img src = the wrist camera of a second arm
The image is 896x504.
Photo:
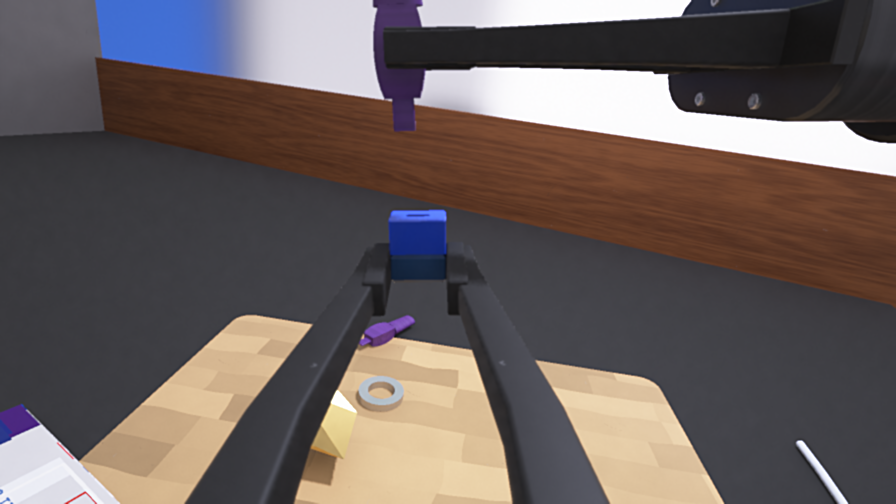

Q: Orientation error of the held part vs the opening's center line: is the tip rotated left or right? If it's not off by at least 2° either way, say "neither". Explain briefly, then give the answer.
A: Tip at (404, 130)
30 mm back along its center line: (400, 44)
If it were straight, that would be at (401, 44)
The difference has a component of 1.8 px left
At about 2.81 px/mm, that's 1.8 / 2.81 = 0.6 mm
Its tail end leans asin(0.6 / 30) = 1° that way, so its tip points right
So: neither
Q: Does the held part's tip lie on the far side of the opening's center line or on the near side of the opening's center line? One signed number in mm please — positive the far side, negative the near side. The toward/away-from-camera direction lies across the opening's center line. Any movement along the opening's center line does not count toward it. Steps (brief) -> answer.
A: Tip at (404, 130), opening at (417, 215)
Gap along the axis ≈ 28.3 mm
Pushed straight in, it lands at (407, 203)
Its miss has a component of 11.8 px to the far side
Scale that way ≈ 0.66 px/mm
Offset = 11.8 / 0.66 = 17.9 mm
So: 17.9
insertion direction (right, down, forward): [0.01, 0.95, 0.33]
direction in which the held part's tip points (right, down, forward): [0.03, 0.95, 0.32]
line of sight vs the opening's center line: 75°
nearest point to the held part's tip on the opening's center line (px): (415, 135)
